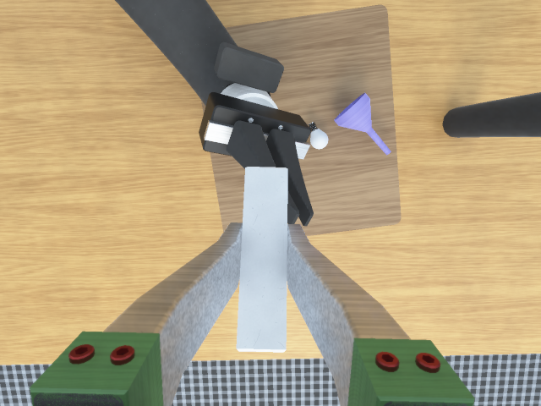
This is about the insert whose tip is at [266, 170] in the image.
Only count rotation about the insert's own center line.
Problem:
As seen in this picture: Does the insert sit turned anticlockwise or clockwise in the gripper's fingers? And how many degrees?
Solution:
0 deg
